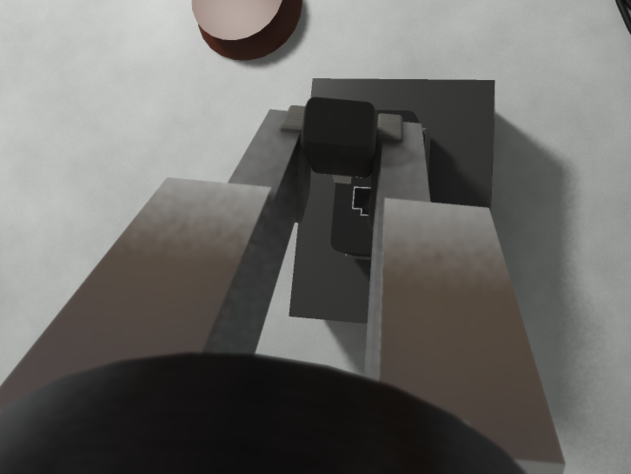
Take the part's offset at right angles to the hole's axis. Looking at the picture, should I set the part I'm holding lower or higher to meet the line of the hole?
lower
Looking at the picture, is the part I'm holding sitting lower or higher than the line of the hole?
higher
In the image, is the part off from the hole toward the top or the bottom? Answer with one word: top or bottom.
top
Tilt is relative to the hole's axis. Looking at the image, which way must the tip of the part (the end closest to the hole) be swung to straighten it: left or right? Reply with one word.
right
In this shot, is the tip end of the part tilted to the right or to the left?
It's tilted to the left.
